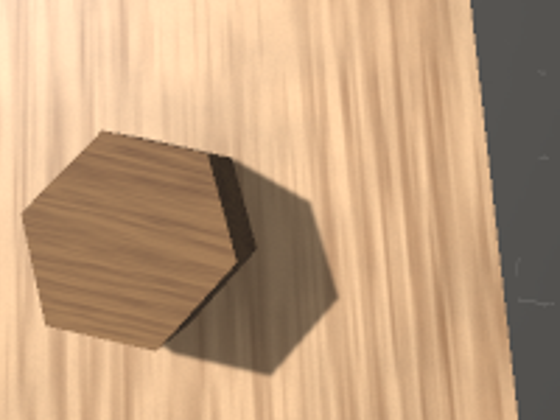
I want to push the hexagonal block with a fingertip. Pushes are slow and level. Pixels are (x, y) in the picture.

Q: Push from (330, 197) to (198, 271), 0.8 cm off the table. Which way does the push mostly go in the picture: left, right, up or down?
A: left

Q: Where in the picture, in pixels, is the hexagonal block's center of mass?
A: (148, 232)

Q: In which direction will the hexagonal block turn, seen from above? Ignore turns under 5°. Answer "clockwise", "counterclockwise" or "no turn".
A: clockwise
